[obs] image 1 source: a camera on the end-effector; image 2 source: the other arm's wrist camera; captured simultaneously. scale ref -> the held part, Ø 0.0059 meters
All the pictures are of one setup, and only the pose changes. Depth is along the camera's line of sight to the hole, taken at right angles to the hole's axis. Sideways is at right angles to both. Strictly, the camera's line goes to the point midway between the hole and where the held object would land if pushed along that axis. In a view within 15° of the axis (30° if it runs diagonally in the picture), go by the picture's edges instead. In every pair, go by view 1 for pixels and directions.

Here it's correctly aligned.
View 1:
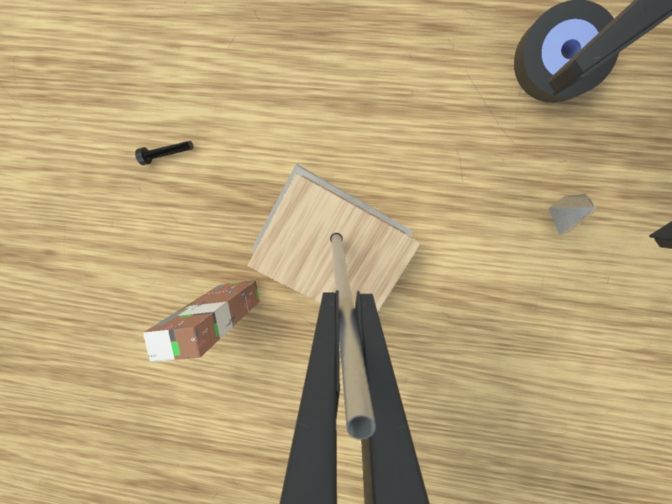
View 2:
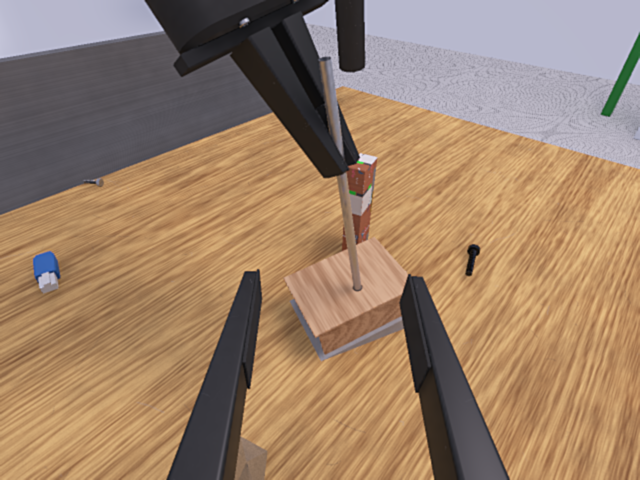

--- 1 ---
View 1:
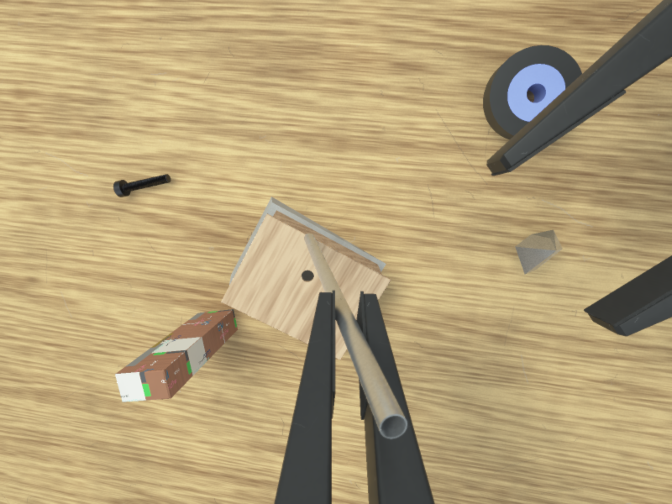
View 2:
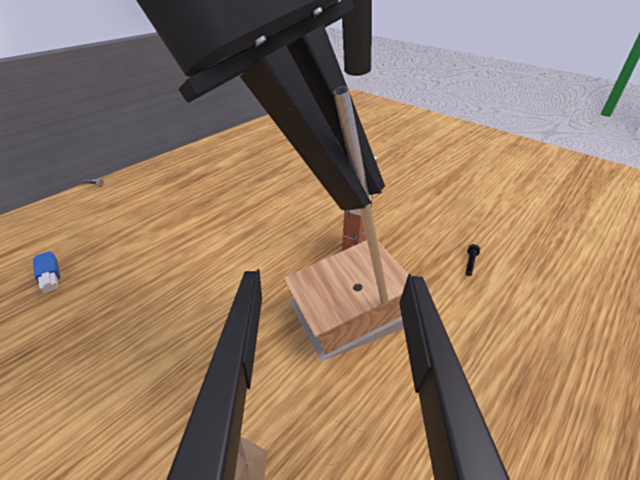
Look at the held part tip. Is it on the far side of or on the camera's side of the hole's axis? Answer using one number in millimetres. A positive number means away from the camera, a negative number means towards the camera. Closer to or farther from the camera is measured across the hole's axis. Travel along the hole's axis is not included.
-22.9

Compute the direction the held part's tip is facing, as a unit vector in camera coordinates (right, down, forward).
[-0.16, -0.28, 0.95]

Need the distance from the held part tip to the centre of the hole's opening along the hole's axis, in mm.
0.6

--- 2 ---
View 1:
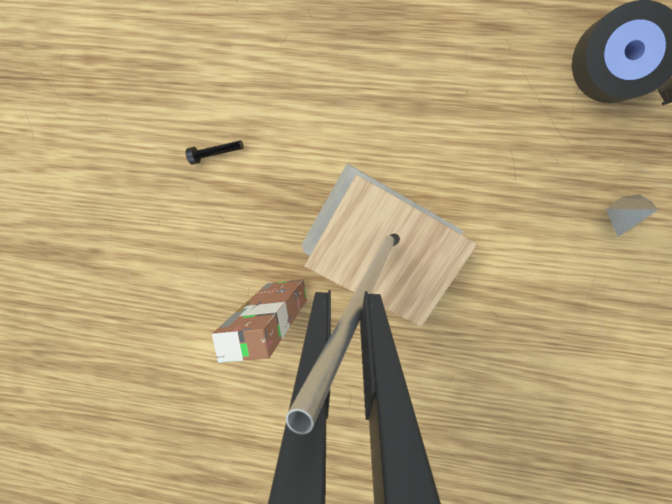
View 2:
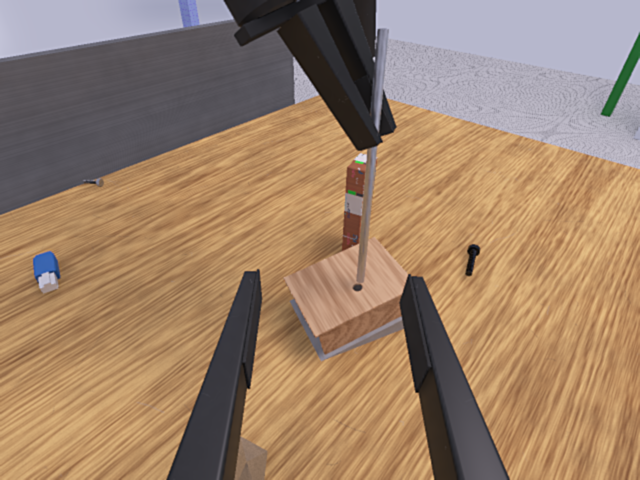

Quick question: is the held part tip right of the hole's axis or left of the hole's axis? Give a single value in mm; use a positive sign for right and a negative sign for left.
-2.5

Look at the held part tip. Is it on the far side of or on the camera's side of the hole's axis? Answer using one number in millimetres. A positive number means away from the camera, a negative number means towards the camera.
-2.3

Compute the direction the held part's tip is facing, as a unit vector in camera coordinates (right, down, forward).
[0.24, -0.27, 0.93]

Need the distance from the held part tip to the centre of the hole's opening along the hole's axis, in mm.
4.4

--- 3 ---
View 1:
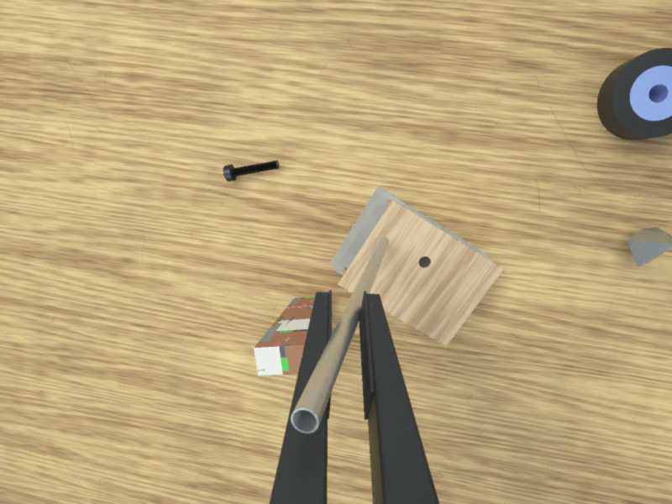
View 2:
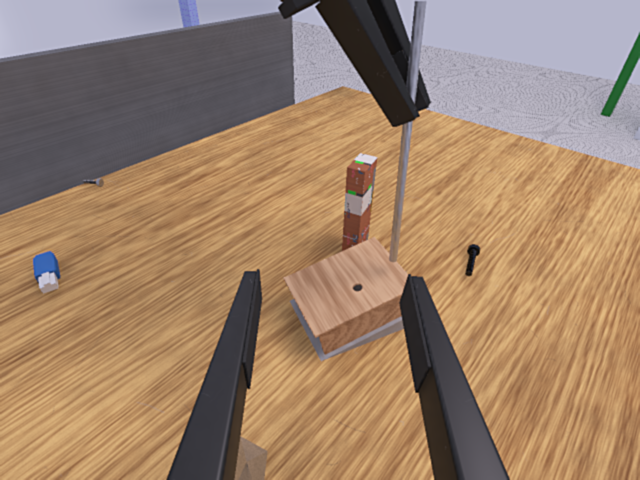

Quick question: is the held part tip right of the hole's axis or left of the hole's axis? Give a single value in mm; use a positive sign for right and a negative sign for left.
-26.6

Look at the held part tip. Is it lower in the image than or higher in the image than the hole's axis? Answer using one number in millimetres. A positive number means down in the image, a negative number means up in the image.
-15.4

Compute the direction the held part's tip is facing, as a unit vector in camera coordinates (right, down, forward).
[0.22, -0.26, 0.94]

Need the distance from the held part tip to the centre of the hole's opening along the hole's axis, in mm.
10.4
